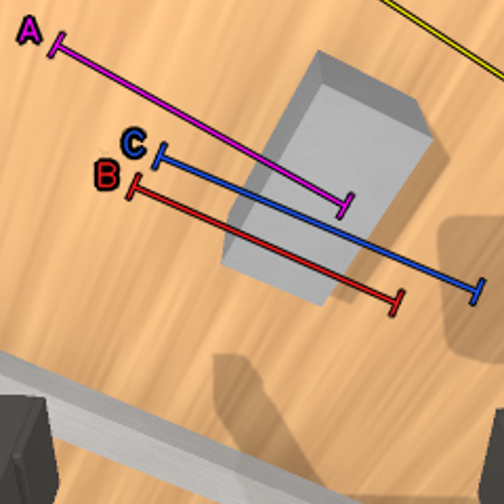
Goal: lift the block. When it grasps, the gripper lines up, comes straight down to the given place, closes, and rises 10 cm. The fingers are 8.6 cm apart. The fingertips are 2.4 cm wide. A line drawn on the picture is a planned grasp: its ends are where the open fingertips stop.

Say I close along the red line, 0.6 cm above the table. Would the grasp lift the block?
Yes
